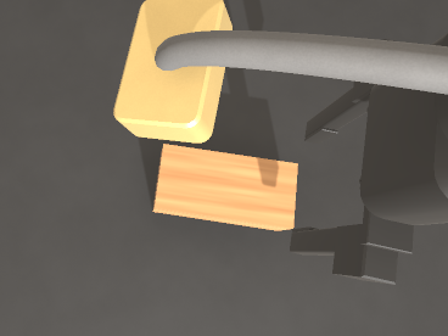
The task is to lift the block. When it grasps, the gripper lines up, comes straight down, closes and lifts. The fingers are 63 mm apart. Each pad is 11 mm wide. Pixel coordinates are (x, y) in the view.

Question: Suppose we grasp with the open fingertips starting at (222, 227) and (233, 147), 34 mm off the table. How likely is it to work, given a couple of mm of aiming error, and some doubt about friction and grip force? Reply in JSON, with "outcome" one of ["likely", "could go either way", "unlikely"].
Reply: {"outcome": "likely"}
